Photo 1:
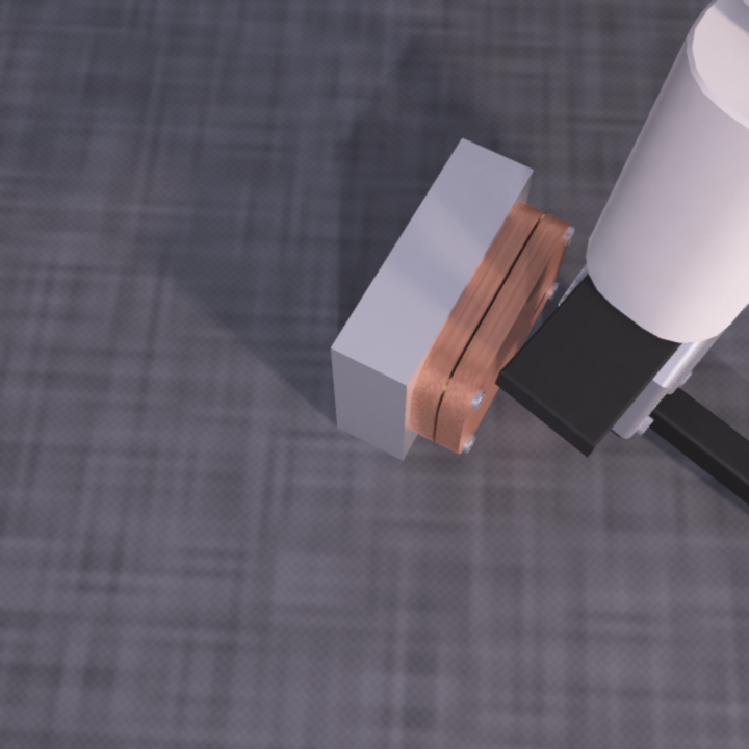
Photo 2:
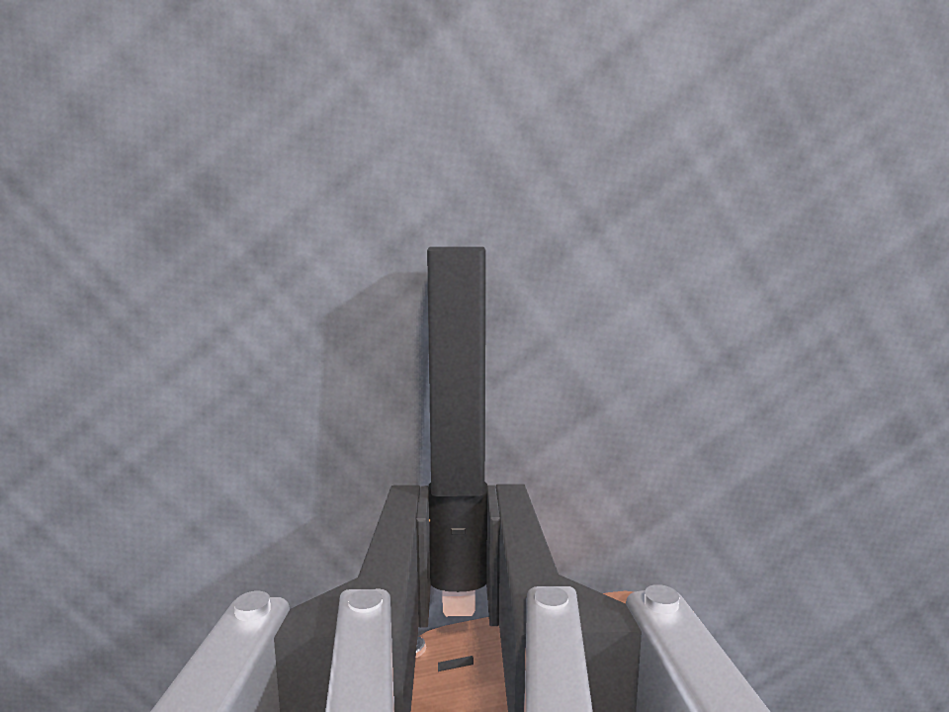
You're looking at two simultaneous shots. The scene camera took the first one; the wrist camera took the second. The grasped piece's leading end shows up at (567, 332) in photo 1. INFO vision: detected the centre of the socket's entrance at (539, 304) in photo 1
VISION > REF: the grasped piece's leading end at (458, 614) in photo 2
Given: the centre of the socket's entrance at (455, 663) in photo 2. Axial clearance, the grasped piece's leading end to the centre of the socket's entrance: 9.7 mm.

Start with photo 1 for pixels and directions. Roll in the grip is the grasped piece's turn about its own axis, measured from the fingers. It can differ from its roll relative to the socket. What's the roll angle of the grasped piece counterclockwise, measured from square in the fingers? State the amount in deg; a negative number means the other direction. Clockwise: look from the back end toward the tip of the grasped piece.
0.0
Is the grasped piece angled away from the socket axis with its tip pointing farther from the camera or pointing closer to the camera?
Farther
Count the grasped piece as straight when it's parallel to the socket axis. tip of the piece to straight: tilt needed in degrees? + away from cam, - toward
-1.9°
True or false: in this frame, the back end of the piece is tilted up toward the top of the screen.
False
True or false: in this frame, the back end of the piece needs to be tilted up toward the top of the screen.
True
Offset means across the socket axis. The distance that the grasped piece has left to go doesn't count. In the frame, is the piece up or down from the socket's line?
It's down from the line in the frame.
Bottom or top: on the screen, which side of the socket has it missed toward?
bottom
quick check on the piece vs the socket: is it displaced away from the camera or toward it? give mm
away from the camera, 1.0 mm
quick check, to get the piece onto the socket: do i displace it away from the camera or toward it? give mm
toward the camera, 1.0 mm
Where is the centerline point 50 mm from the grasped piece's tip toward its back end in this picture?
(724, 454)
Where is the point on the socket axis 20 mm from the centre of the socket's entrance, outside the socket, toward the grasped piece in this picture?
(609, 336)
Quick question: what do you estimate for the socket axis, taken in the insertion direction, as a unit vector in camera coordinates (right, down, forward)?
[-0.88, -0.44, 0.20]
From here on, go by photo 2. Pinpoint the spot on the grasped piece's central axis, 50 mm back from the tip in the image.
(457, 379)
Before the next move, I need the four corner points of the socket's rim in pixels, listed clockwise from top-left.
(438, 662), (473, 655), (473, 664), (438, 671)
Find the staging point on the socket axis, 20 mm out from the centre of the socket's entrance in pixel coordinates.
(434, 583)
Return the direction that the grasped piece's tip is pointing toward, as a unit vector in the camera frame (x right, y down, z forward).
[0.00, 0.97, 0.24]
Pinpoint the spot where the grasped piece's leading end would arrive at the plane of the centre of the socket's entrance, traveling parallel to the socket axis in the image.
(468, 651)
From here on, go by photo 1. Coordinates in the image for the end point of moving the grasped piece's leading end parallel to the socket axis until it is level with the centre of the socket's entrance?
(533, 316)
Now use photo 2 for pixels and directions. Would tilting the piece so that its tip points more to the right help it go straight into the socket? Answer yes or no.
yes
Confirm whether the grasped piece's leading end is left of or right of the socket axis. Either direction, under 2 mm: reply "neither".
Right
